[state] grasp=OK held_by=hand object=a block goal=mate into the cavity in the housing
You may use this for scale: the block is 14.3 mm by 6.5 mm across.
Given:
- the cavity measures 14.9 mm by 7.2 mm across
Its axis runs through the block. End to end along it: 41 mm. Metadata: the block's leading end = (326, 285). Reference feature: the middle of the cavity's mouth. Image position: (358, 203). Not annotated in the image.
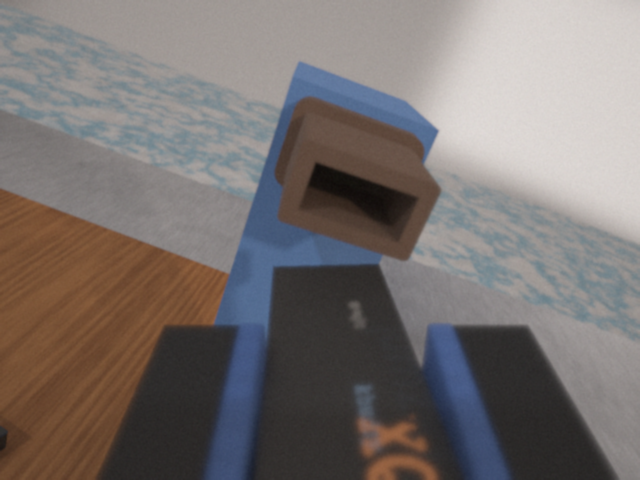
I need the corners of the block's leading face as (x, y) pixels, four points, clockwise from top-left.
(273, 265), (378, 262), (376, 304), (275, 307)
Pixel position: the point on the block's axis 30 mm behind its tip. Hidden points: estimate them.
(350, 453)
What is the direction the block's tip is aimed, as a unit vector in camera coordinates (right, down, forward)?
[-0.05, -0.37, 0.93]
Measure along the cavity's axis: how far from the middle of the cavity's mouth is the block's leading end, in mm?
3.7 mm
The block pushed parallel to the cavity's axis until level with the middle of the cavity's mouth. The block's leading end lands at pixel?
(325, 272)
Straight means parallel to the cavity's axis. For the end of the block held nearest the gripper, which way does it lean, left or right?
right
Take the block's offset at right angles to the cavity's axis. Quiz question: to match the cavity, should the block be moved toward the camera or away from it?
Toward it
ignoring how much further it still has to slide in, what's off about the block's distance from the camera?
it's too far
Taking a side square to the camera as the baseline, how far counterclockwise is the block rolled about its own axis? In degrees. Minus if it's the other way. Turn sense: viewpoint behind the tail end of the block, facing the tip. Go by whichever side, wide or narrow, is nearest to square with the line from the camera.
-7
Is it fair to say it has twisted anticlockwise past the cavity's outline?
Yes
